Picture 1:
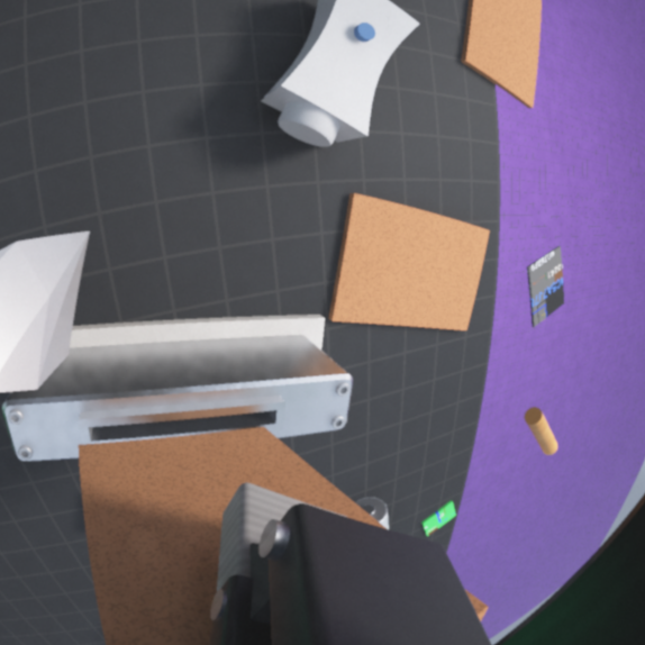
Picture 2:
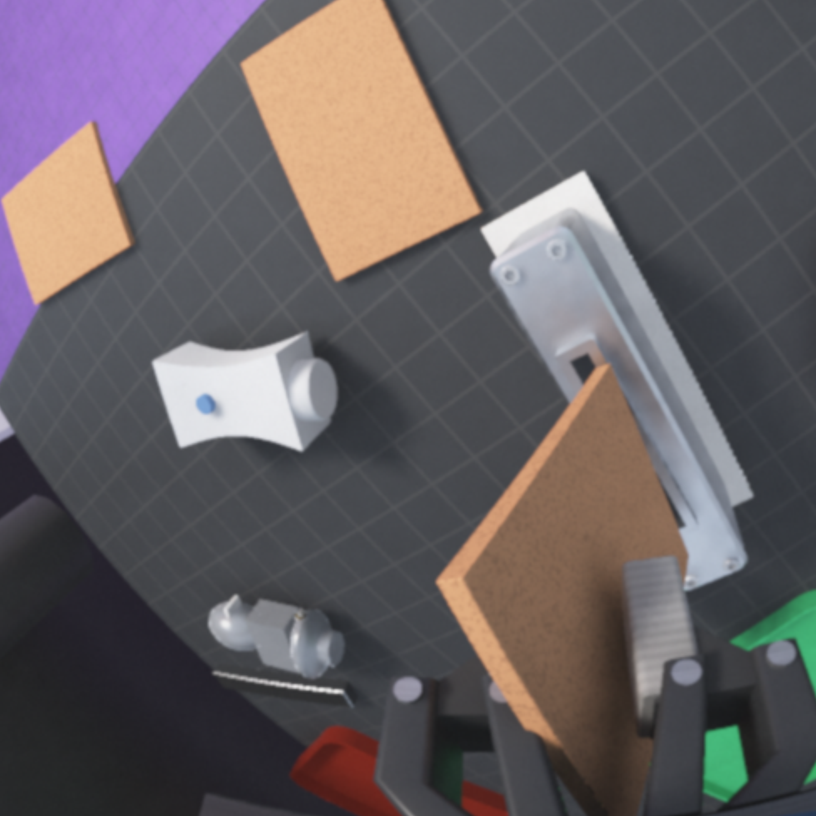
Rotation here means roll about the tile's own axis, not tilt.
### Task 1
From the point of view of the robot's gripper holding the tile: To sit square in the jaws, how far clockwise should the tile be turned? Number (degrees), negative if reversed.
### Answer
18

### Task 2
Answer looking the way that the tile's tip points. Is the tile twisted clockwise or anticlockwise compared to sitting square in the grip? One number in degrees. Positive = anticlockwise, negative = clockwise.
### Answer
18

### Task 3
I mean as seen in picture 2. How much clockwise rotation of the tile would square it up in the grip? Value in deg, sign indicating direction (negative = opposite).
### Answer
18

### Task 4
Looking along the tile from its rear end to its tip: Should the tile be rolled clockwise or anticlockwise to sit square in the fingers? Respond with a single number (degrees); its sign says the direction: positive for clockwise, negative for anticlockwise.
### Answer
18

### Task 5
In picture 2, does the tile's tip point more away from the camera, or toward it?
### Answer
Away
